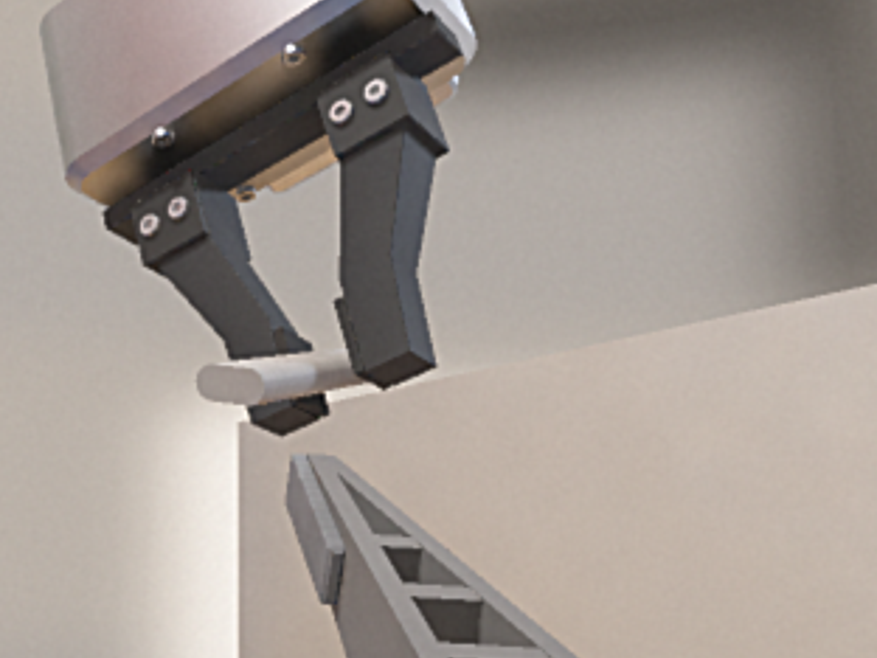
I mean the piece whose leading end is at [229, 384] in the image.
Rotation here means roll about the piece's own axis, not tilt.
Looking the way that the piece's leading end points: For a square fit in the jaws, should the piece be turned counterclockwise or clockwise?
clockwise
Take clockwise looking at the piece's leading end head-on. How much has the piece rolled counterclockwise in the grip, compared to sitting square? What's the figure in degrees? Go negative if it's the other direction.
-29.6
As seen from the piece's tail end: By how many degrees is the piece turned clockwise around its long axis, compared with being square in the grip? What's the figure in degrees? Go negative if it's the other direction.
-29.6
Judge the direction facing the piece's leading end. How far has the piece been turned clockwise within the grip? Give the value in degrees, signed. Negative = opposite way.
29.6
